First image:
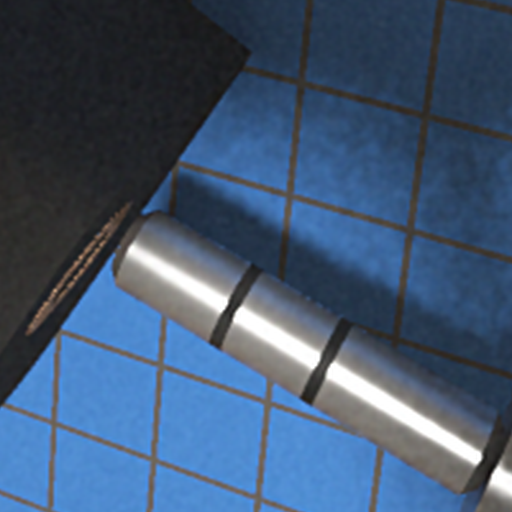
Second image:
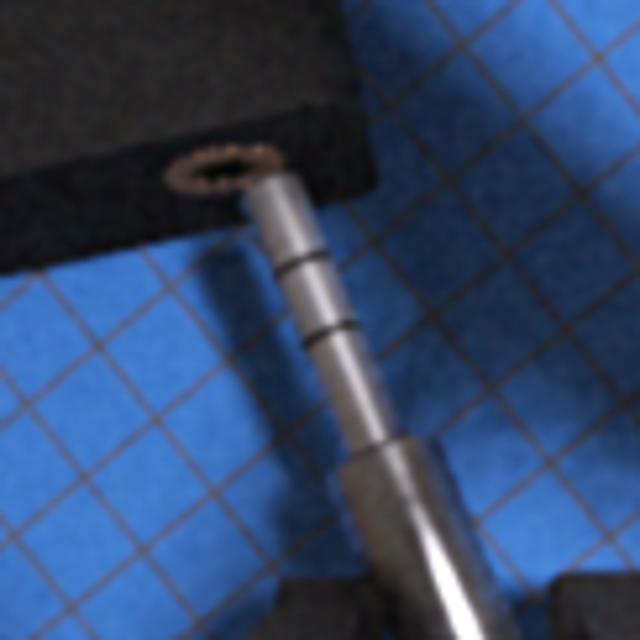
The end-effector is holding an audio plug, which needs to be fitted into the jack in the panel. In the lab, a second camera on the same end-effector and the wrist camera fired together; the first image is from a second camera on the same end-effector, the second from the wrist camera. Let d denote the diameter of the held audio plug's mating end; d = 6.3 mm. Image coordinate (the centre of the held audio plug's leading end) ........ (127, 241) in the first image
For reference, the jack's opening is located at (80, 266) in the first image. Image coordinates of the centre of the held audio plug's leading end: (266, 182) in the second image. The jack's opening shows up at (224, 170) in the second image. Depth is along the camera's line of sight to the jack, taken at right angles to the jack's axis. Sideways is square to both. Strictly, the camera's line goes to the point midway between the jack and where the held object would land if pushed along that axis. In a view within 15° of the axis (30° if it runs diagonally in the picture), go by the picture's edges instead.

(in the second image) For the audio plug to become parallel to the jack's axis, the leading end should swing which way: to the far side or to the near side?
Near side
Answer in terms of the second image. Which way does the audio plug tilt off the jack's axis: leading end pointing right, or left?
Left
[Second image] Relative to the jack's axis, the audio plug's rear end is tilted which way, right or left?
Right
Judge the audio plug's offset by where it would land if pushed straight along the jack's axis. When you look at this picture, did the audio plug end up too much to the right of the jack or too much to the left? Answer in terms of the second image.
right
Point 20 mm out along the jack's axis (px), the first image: (290, 441)
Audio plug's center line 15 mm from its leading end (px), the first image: (302, 346)
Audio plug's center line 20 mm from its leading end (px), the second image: (342, 365)
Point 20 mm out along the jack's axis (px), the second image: (265, 366)
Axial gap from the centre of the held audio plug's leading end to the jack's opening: 2 mm
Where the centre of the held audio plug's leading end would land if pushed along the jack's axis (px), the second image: (263, 165)
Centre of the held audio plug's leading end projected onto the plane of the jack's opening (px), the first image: (109, 226)
